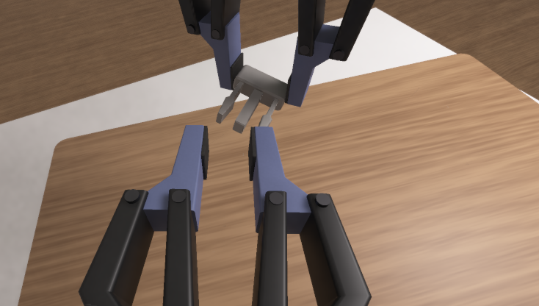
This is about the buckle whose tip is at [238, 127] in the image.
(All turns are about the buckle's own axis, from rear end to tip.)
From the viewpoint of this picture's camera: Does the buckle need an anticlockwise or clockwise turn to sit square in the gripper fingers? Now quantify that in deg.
anticlockwise, 16 degrees
